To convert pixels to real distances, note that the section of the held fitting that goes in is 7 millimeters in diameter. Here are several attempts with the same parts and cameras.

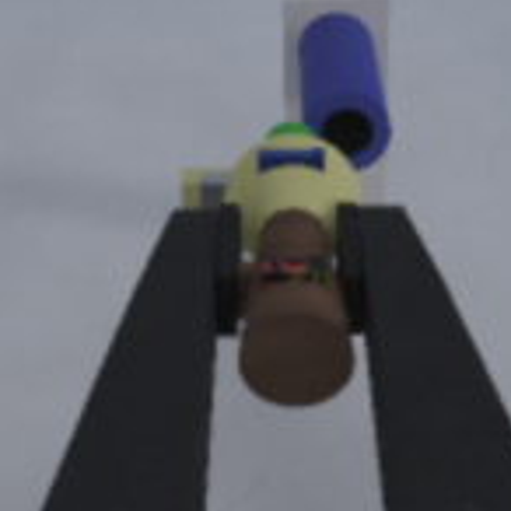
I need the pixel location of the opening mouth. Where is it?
[346, 133]
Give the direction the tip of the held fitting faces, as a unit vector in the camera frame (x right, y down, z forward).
[0.00, -0.50, 0.86]

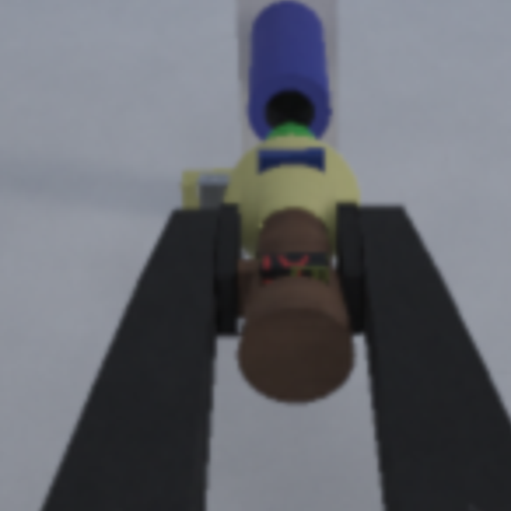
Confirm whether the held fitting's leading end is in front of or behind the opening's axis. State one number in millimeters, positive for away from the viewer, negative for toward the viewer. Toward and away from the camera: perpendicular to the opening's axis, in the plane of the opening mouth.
0.0
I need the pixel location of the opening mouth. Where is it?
[289, 112]
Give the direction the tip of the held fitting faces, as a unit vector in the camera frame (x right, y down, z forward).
[0.00, -0.48, 0.87]

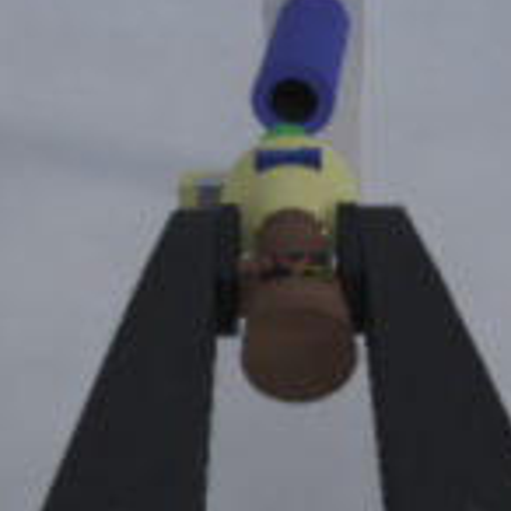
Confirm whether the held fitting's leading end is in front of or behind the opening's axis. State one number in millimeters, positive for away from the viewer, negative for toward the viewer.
1.3
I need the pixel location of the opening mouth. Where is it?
[292, 101]
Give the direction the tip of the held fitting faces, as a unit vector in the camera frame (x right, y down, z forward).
[-0.03, -0.48, 0.88]

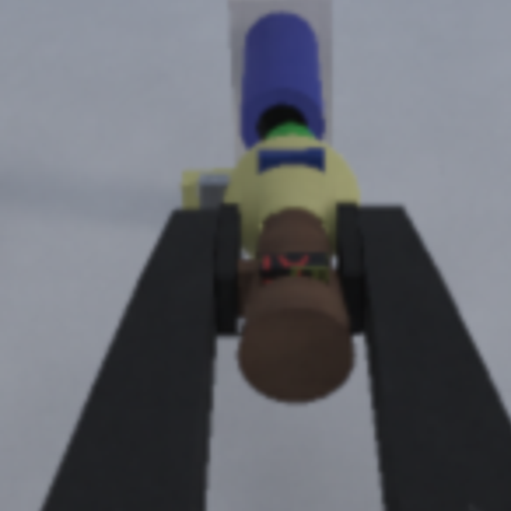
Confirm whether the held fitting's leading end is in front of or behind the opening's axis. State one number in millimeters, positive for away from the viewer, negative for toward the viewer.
-0.8
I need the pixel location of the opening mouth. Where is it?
[282, 127]
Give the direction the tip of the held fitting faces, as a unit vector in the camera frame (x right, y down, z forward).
[0.00, -0.48, 0.87]

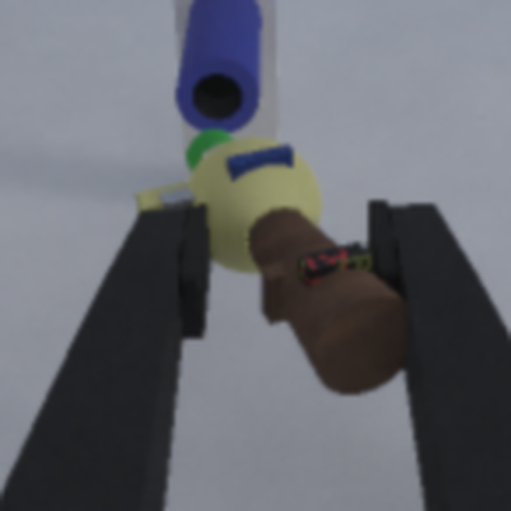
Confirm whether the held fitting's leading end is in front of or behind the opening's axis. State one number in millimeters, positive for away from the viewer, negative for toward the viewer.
1.8
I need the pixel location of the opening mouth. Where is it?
[217, 97]
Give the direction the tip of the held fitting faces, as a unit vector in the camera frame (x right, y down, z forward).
[-0.38, -0.45, 0.81]
